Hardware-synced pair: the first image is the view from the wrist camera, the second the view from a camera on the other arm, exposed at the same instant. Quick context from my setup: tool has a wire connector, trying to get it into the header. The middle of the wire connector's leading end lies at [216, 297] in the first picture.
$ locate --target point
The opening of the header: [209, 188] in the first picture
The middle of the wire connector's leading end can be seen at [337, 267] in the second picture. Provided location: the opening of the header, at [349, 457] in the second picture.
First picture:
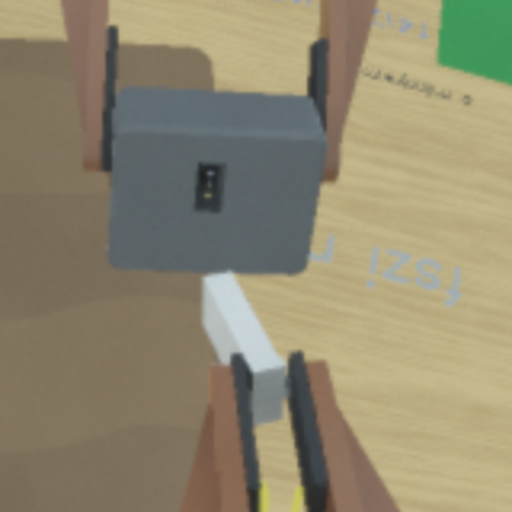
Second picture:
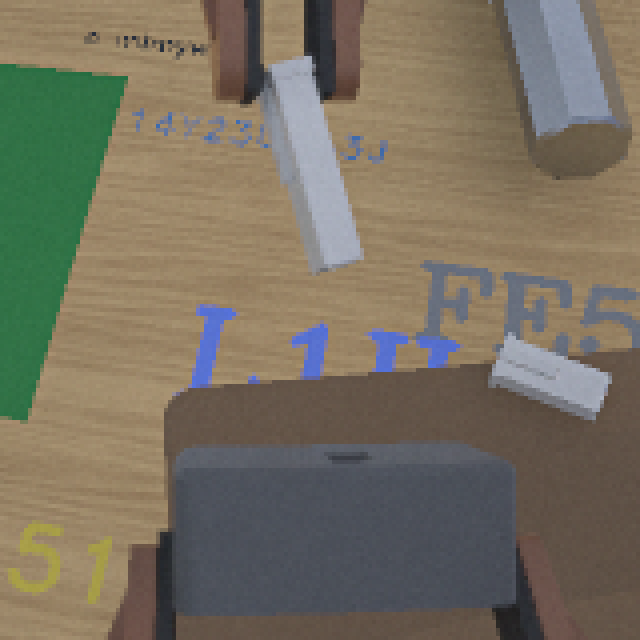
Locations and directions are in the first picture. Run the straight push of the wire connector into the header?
Not yet. Tilt the wire connector's rear end 14° left and 3° towards the camera, pivoting on its tip. Twist it 5° clockwise, as seen from its rear end. Shift the wire connector 1.2 mm right and 8.1 mm towards the camera. Then slide it straight in.
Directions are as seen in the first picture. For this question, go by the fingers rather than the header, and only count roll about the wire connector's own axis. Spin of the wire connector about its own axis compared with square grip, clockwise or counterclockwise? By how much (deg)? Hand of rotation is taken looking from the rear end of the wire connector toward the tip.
0°
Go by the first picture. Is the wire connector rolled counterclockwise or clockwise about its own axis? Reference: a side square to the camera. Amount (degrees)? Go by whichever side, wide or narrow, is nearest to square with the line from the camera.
Clockwise, 22°
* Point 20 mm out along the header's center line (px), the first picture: [217, 246]
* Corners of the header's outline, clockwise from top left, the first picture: [198, 162], [226, 164], [221, 212], [193, 211]
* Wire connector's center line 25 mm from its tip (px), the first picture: [264, 390]
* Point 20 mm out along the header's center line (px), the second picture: [347, 294]
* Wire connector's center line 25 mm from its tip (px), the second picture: [286, 82]
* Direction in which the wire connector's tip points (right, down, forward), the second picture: [0.26, 0.96, -0.06]
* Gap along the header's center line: 23.8 mm
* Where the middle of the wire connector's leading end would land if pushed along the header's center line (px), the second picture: [339, 451]
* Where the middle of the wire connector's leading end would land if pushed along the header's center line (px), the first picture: [207, 224]
